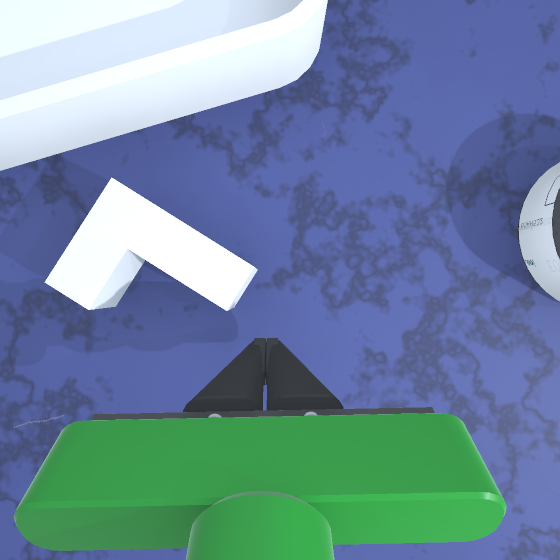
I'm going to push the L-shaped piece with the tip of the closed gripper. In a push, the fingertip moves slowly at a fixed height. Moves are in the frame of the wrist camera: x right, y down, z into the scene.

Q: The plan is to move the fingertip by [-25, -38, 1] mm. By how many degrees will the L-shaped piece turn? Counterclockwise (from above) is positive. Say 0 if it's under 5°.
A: 12
